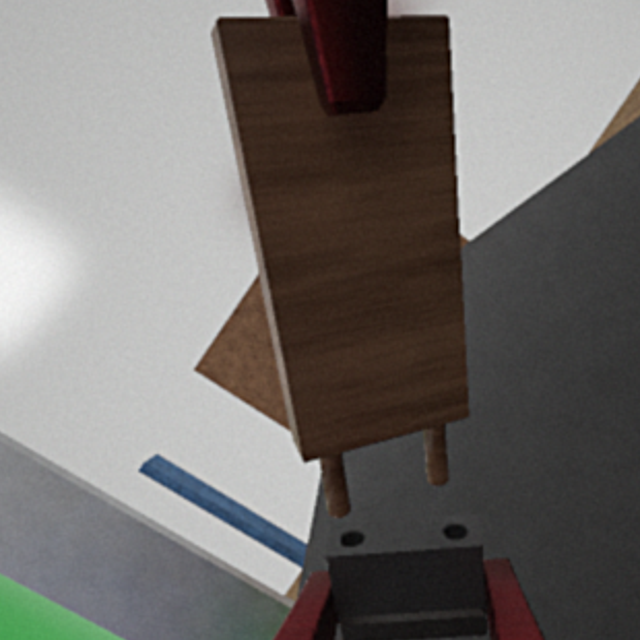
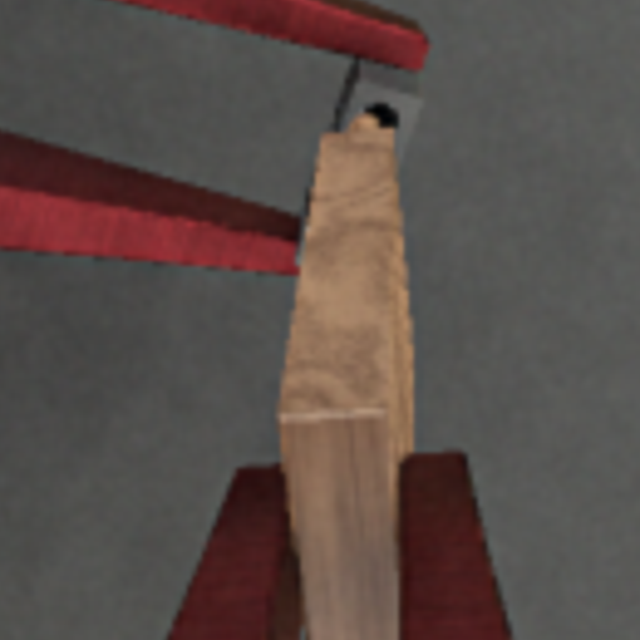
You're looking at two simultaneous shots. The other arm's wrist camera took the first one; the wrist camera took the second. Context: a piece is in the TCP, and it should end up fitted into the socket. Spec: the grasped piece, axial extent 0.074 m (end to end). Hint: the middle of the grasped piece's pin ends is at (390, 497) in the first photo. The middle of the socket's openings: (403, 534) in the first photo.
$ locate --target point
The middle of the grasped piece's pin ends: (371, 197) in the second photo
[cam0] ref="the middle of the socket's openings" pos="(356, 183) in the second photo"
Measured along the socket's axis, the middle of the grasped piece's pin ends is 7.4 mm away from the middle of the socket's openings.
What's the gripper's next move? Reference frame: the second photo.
Twist the piece 23 deg clockwise, as seen from its tail end. Move the piece 2.1 mm to the left and 1.2 mm further from the camera. Then push it straight in.
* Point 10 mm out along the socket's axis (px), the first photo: (398, 489)
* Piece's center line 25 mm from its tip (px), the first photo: (375, 371)
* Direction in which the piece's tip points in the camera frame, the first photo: [0.08, 0.90, 0.42]
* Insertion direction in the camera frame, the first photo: [0.09, 0.90, 0.42]
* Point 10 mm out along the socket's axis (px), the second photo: (354, 213)
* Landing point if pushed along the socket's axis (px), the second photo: (372, 176)
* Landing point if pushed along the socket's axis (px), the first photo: (395, 529)
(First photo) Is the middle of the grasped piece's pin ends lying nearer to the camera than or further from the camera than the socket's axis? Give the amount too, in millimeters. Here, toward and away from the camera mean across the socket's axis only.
1.9 mm further
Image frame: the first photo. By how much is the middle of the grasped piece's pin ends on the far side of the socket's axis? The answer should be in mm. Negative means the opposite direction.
1.9
